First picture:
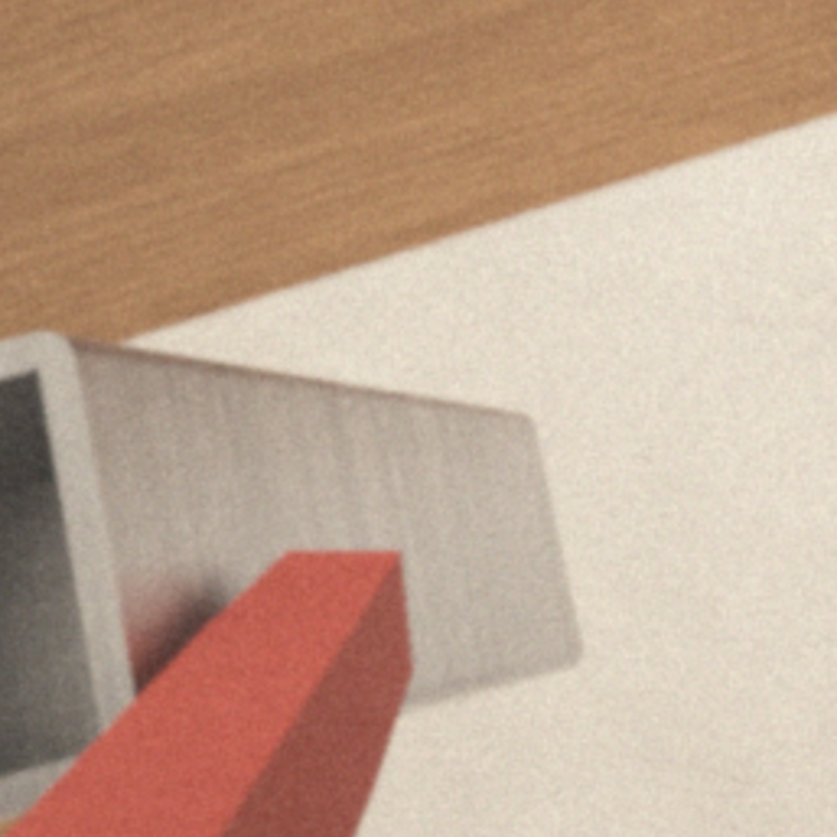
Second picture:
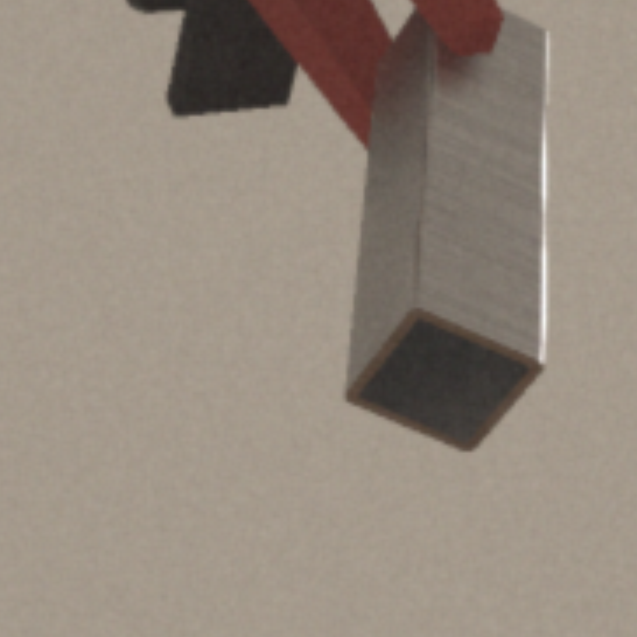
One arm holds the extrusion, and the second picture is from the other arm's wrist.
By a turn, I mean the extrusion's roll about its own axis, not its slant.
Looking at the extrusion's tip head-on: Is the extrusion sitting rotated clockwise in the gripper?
yes

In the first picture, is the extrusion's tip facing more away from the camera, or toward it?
away

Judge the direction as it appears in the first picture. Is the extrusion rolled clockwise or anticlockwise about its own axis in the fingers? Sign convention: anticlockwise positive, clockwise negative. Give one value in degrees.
16

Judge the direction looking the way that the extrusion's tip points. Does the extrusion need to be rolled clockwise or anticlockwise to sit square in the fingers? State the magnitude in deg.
16° clockwise

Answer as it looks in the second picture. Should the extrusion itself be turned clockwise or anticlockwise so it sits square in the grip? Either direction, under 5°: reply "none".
anticlockwise
